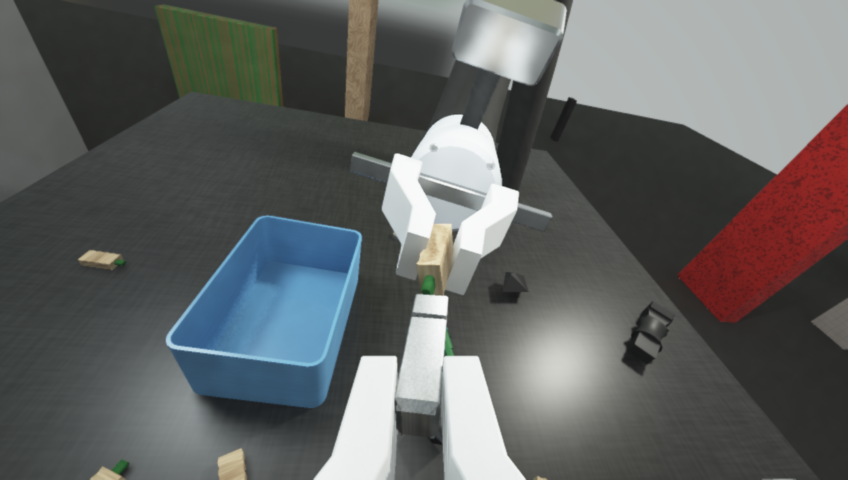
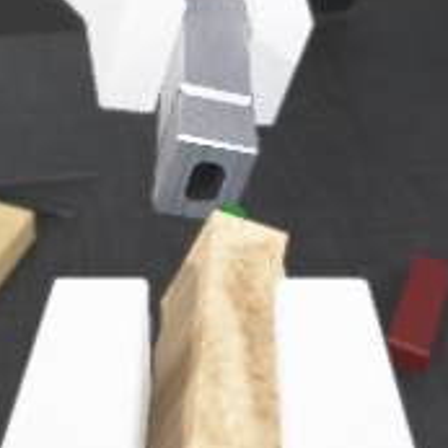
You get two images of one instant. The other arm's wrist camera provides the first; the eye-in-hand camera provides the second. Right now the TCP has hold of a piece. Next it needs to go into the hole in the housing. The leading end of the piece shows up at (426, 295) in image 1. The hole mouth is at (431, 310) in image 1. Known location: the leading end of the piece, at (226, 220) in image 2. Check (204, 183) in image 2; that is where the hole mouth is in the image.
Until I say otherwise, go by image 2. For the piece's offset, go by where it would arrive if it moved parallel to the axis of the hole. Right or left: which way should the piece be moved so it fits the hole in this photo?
left

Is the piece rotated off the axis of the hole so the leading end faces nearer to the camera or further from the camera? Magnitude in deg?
3° further

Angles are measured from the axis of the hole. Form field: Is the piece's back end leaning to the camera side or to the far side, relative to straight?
The back end leans 3° to the camera side.

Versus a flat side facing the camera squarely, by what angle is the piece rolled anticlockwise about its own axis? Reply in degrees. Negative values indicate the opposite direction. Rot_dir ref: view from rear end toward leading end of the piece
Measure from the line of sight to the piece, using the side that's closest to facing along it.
-20

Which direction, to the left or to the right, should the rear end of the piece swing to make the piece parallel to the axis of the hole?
right

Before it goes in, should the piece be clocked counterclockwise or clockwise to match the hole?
counterclockwise

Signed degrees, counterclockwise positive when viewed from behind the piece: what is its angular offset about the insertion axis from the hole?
-7

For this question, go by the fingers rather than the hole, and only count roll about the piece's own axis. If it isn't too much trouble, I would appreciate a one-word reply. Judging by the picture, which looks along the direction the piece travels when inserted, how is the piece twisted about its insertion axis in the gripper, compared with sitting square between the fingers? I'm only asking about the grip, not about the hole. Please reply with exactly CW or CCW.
CW

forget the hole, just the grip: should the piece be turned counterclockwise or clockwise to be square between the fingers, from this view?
counterclockwise
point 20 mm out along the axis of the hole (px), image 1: (436, 273)
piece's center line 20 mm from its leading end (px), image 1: (436, 262)
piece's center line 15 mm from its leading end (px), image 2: (217, 327)
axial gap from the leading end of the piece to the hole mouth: 6.1 mm
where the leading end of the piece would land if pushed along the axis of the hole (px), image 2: (224, 182)
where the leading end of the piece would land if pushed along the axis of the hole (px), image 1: (424, 308)

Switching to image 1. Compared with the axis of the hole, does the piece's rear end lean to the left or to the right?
right

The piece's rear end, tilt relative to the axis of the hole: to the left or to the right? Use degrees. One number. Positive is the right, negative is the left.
5
